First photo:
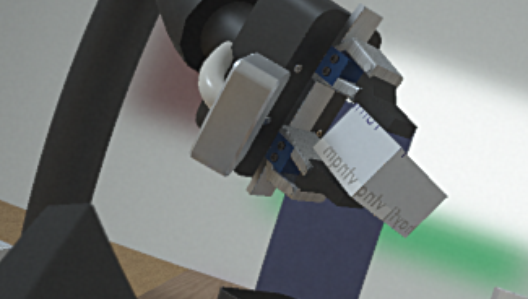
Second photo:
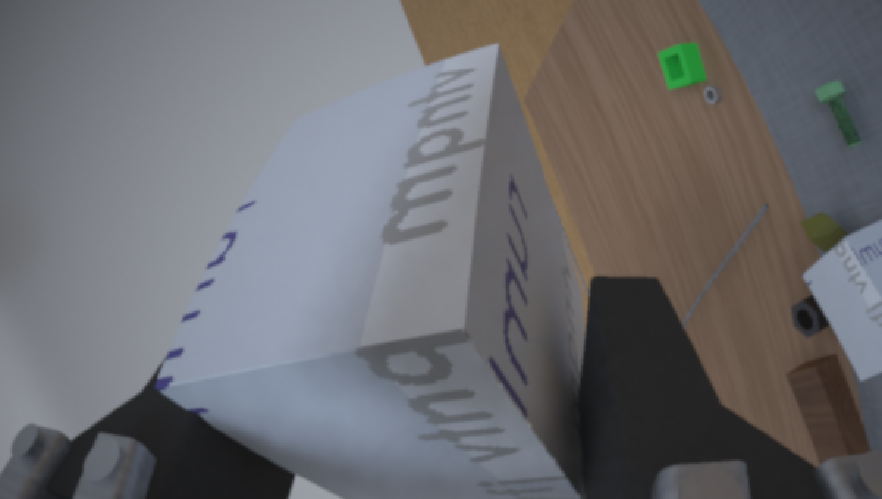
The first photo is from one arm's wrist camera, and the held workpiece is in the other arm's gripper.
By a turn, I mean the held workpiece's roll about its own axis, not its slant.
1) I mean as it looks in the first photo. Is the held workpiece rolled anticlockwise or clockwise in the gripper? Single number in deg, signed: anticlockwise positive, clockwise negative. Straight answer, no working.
-16
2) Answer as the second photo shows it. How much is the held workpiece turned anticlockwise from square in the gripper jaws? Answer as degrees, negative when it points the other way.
+16
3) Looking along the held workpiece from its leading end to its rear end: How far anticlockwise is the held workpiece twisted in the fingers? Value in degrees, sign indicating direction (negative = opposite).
-16
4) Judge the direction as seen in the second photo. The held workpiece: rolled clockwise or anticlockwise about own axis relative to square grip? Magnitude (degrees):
16° anticlockwise
